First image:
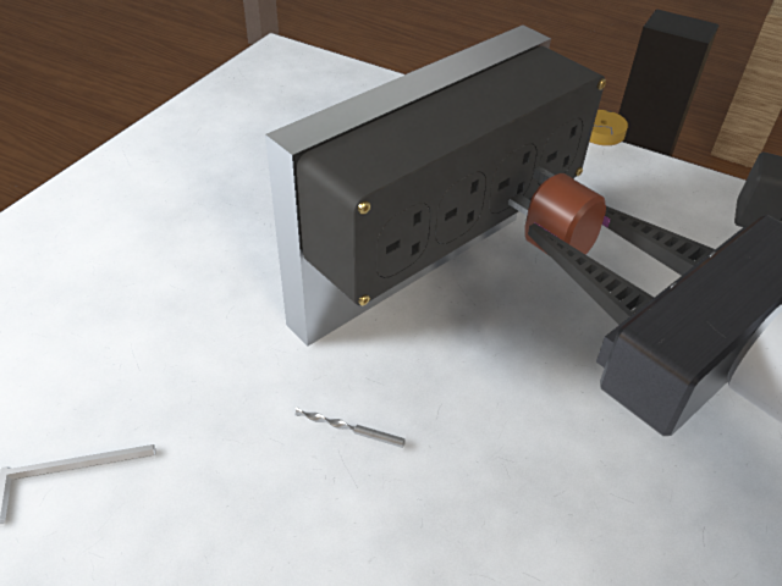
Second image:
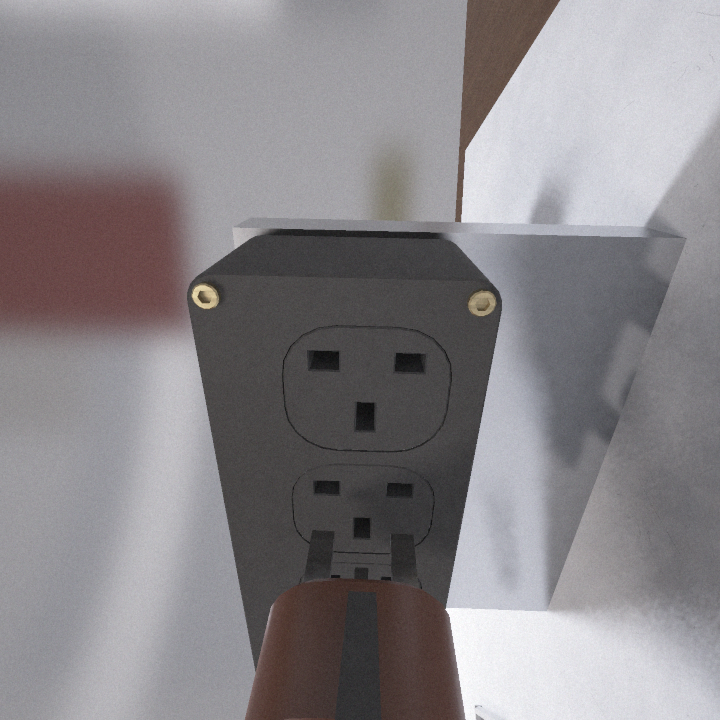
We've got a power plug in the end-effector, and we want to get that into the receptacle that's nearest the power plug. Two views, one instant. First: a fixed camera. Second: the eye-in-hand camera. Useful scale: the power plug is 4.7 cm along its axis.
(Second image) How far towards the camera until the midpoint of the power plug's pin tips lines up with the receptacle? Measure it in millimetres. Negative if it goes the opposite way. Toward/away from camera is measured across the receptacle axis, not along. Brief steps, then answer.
The second image: tip at (361, 558), receptacle at (362, 512)
The first image: tip at (521, 193), receptacle at (512, 179)
Let g be the gap along the axis, d the offset away from the second image's camera, and s the offset to the right in the second image
s ≈ 0.1 mm
In the second image it looks 12.7 mm out along the axis: 0.74 g + 0.67 d = 12.7
In the first image it looks 8.7 mm out along the axis: 0.88 g - 0.35 d + 0.32 s = 8.7
Solving: g = 12.1 mm, d = 5.6 mm
So: 5.6
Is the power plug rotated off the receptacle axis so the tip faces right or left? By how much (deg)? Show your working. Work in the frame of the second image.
Tip at (361, 558)
10 mm back along its center line: (360, 591)
If it were straight, that would be at (361, 591)
The difference has a component of 0.4 px left
At about 3.69 px/mm, that's 0.4 / 3.69 = 0.1 mm
Its rear end leans asin(0.1 / 10) = 1° that way, so its tip points right
So: Right, 1°
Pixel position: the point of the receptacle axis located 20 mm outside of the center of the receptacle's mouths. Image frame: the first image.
(538, 195)
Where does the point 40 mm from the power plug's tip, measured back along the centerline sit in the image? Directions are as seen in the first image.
(576, 227)
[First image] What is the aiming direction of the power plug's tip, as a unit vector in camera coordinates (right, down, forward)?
[-0.66, -0.54, 0.52]
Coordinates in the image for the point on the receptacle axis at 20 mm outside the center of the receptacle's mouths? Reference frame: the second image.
(361, 570)
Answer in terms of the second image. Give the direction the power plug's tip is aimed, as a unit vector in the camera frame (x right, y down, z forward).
[0.04, -0.45, 0.89]
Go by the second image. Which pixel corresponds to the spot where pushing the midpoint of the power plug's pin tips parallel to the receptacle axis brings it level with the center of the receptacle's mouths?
(362, 524)
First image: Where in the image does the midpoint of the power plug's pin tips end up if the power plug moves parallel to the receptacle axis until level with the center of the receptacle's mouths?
(506, 183)
